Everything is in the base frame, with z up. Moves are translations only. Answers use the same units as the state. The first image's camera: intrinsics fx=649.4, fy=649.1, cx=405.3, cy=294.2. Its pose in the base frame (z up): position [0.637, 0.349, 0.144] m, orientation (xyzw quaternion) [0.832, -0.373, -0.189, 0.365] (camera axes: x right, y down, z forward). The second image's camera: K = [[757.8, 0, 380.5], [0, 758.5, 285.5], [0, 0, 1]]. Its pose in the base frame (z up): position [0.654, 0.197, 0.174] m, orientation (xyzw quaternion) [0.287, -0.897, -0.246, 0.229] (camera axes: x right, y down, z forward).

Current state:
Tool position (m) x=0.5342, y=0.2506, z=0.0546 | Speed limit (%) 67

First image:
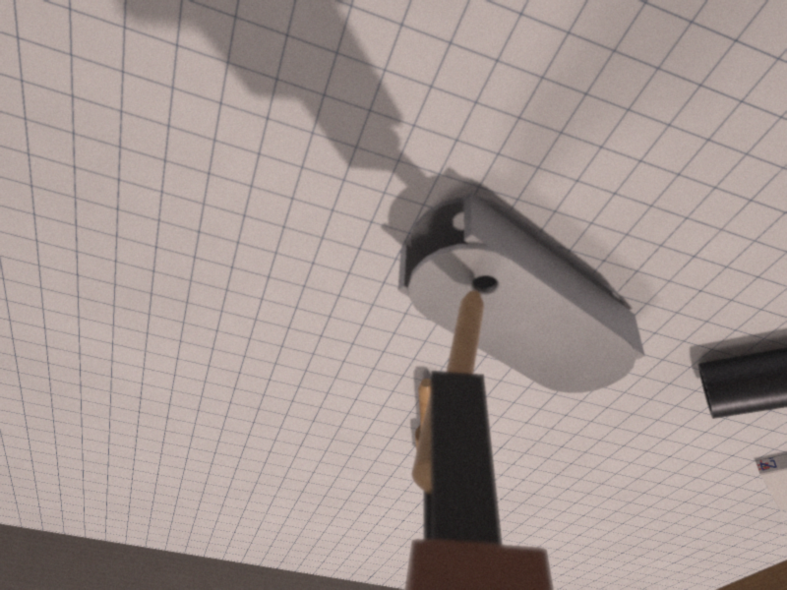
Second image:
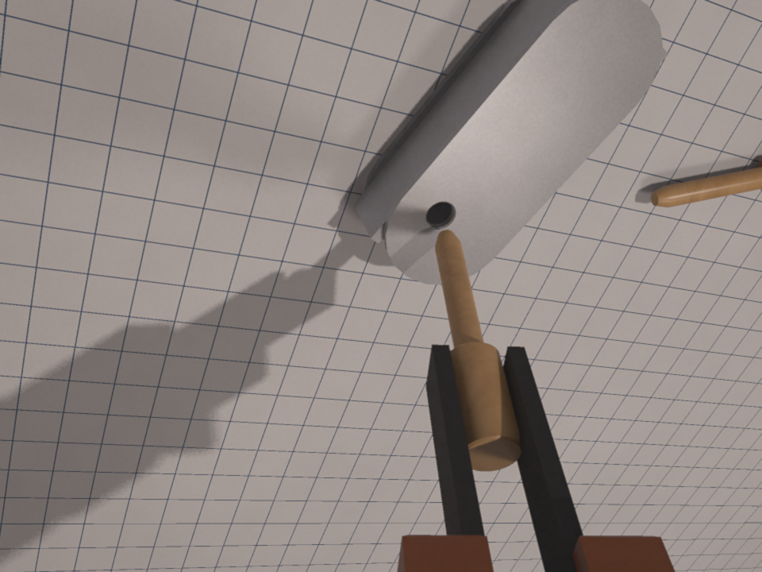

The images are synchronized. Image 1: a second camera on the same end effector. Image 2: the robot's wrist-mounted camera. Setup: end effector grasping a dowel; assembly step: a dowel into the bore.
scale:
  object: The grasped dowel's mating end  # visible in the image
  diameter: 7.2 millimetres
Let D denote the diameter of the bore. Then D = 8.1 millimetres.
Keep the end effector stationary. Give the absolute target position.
x=0.5342, y=0.2506, z=0.0546

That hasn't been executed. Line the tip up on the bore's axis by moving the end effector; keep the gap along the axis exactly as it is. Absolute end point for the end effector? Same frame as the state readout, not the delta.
x=0.5366, y=0.2479, z=0.0546
